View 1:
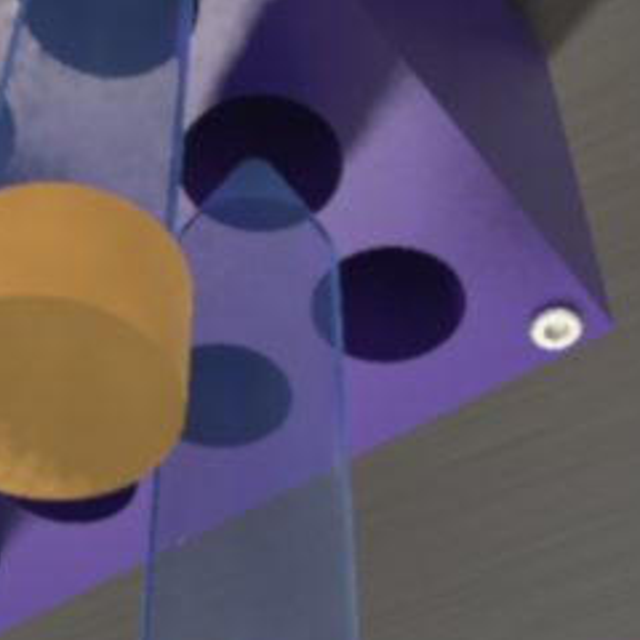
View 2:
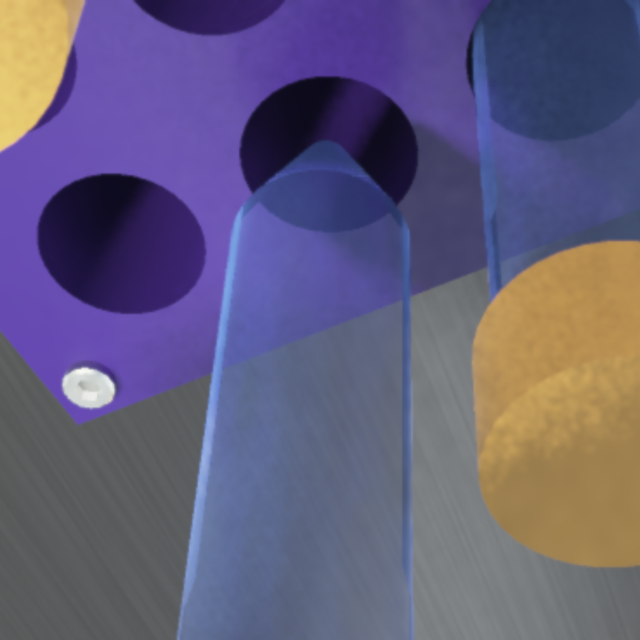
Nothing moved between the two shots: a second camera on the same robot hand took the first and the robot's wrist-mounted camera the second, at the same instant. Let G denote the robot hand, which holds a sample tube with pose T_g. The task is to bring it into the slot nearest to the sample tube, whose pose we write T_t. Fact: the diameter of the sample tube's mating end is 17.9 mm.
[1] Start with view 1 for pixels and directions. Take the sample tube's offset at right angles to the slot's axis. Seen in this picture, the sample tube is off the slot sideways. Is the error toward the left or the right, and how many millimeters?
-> Toward the left, 0.6 mm

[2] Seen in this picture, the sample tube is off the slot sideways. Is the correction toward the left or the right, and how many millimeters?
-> Toward the right, 0.6 mm
